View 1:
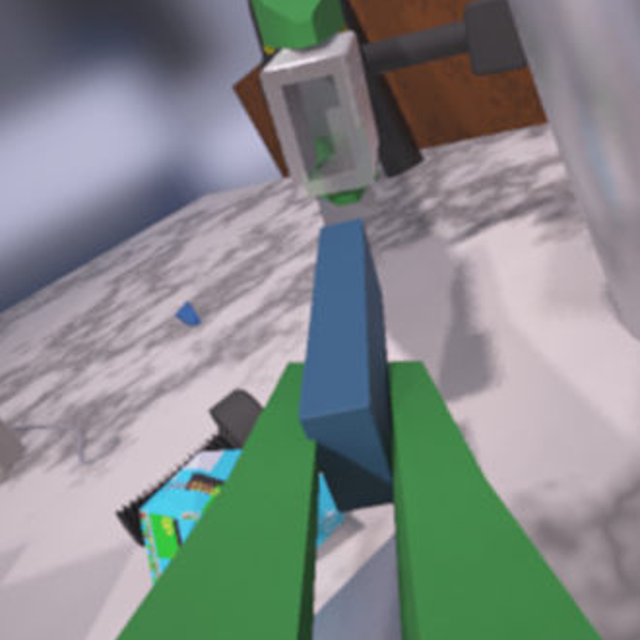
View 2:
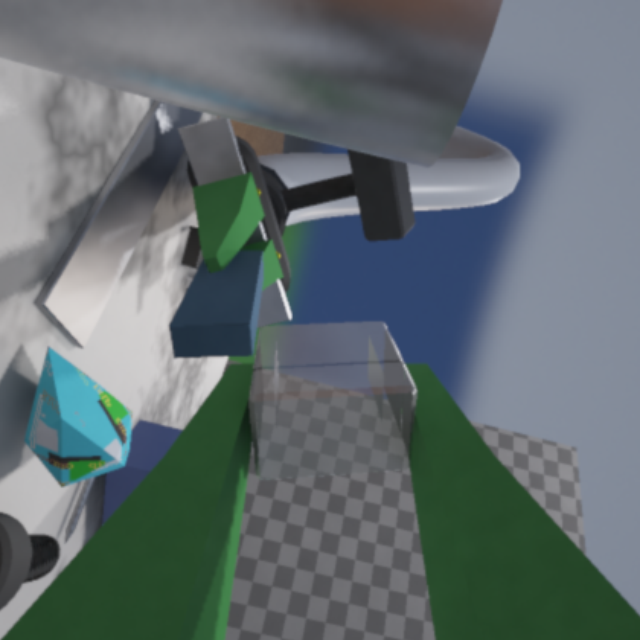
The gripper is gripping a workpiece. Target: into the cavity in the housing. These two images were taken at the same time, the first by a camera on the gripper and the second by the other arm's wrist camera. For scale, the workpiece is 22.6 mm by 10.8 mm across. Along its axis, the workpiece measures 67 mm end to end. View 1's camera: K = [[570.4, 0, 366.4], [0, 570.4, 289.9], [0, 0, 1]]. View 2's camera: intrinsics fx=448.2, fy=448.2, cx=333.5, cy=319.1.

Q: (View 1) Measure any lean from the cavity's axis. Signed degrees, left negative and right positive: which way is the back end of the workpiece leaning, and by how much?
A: +3°
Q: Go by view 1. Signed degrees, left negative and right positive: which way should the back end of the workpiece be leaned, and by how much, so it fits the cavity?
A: -3°
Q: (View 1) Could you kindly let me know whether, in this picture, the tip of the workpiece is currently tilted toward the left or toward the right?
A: The tip is tilted toward the left.
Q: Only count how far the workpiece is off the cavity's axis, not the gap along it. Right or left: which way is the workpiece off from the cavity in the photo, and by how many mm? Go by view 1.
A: Right, 14.6 mm
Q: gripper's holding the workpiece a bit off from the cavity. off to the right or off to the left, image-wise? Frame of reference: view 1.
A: to the right
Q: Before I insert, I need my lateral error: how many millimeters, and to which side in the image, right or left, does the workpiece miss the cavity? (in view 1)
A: 14.6 mm, right
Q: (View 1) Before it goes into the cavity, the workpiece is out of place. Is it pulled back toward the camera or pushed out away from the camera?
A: Pushed out
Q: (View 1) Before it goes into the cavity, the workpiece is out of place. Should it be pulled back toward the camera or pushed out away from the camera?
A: Pulled back
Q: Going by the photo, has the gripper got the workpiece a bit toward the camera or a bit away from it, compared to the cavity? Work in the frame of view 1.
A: A bit away from the camera, 27.6 mm.
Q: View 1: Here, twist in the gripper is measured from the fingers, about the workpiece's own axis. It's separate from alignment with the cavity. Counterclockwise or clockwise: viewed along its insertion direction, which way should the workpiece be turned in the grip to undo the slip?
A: It should be turned clockwise in the grip.
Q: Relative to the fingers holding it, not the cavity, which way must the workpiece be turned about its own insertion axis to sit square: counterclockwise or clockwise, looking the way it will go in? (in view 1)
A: Clockwise
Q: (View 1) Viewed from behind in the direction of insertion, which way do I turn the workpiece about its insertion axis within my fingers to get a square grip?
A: Clockwise
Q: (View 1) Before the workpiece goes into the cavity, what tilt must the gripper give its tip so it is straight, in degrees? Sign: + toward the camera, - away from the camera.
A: +2°
